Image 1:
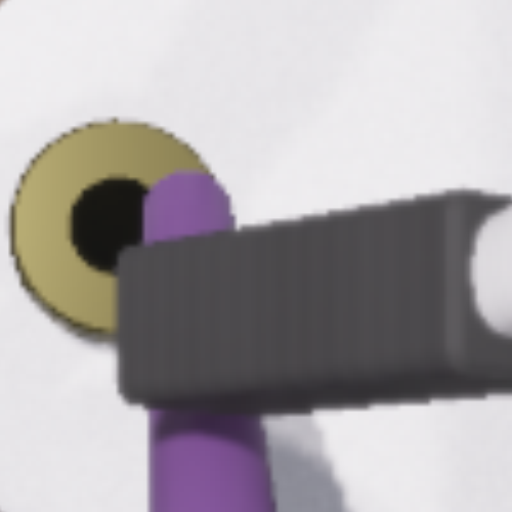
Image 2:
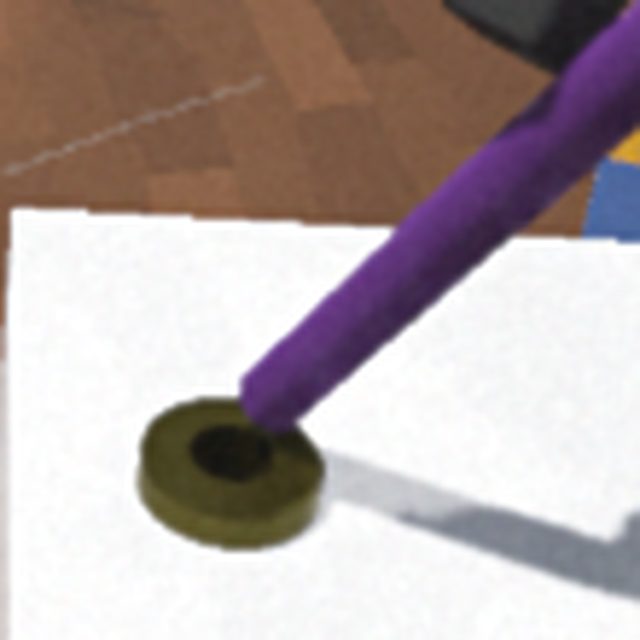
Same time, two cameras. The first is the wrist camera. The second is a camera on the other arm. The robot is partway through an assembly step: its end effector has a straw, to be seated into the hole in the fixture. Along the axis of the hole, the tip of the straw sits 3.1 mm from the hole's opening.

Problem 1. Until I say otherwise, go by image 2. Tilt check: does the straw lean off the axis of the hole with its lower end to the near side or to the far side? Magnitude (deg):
Far side, 17°
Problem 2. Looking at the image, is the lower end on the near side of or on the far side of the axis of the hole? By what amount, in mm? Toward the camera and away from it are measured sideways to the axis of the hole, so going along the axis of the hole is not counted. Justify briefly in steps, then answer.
Lower end at (271, 397), hole at (231, 453)
Gap along the axis ≈ 3.1 mm
Pushed straight in, it lands at (266, 426)
Its miss has a component of 32.2 px to the far side
Scale that way ≈ 8.24 px/mm
Offset = 32.2 / 8.24 = 3.9 mm
Final answer: Far side, 3.9 mm
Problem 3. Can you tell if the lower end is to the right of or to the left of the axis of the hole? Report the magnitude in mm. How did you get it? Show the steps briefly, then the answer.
Lower end at (271, 397), hole at (231, 453)
Gap along the axis ≈ 3.1 mm
Pushed straight in, it lands at (266, 426)
Its miss has a component of 30.3 px right
Scale that way ≈ 12.75 px/mm
Offset = 30.3 / 12.75 = 2.4 mm
Final answer: Right, 2.4 mm
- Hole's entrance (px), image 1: (118, 226)
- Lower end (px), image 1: (188, 215)
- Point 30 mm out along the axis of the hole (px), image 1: (122, 114)
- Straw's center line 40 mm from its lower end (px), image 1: (206, 439)
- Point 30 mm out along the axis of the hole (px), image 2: (278, 143)
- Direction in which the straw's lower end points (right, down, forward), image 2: [-0.33, 0.52, 0.79]
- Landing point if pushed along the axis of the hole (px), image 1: (186, 224)
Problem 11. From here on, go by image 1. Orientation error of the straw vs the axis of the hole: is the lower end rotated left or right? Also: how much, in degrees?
0°
